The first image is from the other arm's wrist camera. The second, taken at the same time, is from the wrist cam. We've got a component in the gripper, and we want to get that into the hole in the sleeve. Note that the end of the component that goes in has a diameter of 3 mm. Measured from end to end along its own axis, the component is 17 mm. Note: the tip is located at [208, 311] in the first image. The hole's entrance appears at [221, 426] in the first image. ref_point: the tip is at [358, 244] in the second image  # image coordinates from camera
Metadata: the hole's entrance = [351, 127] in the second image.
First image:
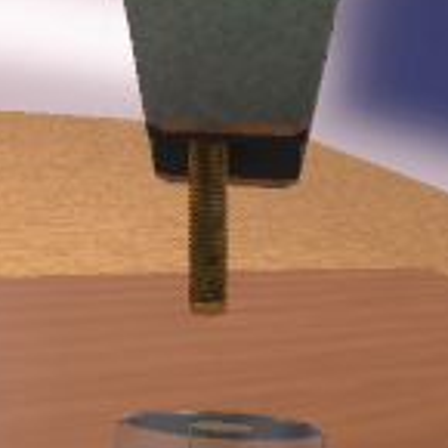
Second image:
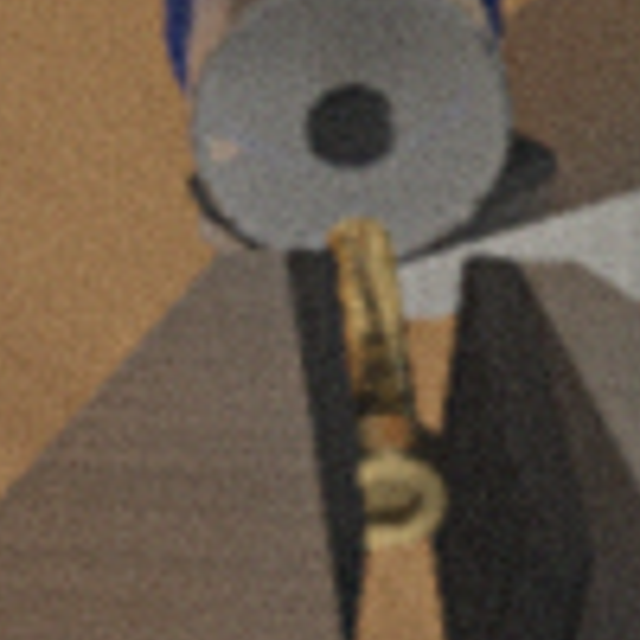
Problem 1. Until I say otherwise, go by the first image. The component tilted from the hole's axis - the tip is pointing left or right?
right

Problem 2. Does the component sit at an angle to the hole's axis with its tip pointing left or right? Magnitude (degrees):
right, 3°

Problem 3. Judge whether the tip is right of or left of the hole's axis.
left

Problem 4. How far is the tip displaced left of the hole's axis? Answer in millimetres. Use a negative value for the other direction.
2
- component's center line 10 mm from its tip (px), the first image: [208, 183]
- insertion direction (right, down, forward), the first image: [-0.11, 0.97, -0.21]
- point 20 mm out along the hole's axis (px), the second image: [386, 362]
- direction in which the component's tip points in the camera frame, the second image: [0.07, -0.38, 0.92]
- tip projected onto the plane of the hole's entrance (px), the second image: [346, 157]
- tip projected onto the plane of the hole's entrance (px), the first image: [200, 425]

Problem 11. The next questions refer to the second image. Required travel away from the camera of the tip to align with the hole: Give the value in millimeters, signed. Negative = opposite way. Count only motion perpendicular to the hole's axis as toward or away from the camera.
-1

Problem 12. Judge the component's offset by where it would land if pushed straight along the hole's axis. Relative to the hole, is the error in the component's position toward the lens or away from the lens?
Away from the lens
